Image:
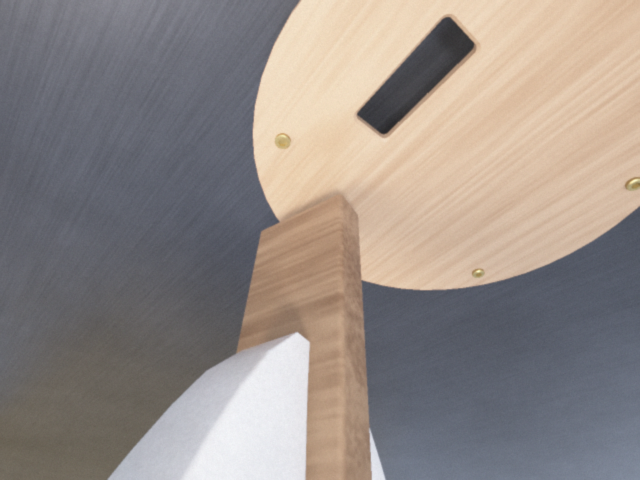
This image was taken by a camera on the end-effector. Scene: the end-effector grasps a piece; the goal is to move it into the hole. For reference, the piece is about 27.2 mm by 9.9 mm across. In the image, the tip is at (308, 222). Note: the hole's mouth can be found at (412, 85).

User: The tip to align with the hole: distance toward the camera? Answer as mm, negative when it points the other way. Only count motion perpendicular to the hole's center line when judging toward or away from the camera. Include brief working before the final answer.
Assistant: Tip at (308, 222), hole at (412, 85)
Gap along the axis ≈ 6.8 mm
Pushed straight in, it lands at (309, 206)
Its miss has a component of 110.6 px away from the camera
Scale that way ≈ 3.34 px/mm
Offset = 110.6 / 3.34 = 33.1 mm
=> 33.1

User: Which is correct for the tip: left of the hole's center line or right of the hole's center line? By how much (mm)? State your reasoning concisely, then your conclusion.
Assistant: Tip at (308, 222), hole at (412, 85)
Gap along the axis ≈ 6.8 mm
Pushed straight in, it lands at (309, 206)
Its miss has a component of 107.7 px left
Scale that way ≈ 3.89 px/mm
Offset = 107.7 / 3.89 = 27.7 mm
=> Left, 27.7 mm

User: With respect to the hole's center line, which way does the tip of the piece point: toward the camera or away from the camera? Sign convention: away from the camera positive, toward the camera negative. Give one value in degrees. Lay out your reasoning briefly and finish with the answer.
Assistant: If it were straight, the piece would be seen about 43° from end-on
It's seen about 43° from end-on
Its tail end leans 43 - 43 = 0°
=> 0

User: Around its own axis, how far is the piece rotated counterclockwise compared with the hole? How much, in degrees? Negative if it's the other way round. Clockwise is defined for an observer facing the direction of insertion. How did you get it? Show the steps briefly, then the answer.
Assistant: Across its tip, its midline runs from (273, 238) to (347, 204)
Matched to the hole, that would run from (283, 246) to (337, 195)
So it's rolled about 19° clockwise
=> -19
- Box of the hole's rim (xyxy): [354, 14, 480, 141]
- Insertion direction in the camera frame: [0.03, -0.71, 0.70]
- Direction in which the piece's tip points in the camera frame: [0.04, -0.72, 0.70]
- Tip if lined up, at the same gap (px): (417, 99)
